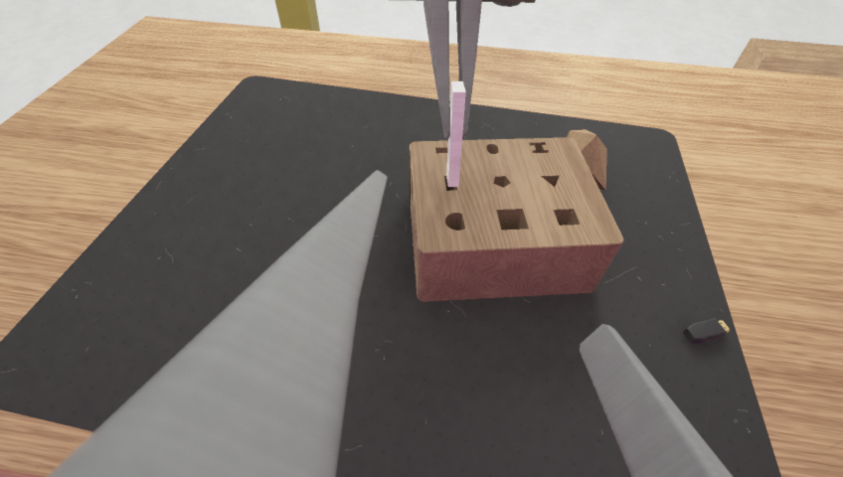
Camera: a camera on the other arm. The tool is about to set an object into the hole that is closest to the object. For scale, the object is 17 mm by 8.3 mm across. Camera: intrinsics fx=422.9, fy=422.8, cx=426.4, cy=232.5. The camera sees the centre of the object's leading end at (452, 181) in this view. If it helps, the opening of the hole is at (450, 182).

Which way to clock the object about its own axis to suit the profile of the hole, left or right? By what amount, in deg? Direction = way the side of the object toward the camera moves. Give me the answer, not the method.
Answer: right, 2°
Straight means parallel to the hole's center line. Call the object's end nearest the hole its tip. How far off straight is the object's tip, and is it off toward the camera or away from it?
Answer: 8°, toward the camera
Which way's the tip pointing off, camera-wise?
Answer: Toward the camera.
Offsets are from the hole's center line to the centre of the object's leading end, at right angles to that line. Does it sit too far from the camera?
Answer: No.
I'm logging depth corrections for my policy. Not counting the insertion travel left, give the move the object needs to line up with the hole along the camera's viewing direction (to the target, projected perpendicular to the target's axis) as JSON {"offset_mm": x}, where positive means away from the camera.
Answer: {"offset_mm": 6.2}
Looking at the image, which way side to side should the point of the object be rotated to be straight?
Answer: Left
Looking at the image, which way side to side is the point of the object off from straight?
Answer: Right
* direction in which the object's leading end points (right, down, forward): [-0.01, 0.75, 0.67]
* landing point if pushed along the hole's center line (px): (451, 188)
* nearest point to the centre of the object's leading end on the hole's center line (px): (451, 175)
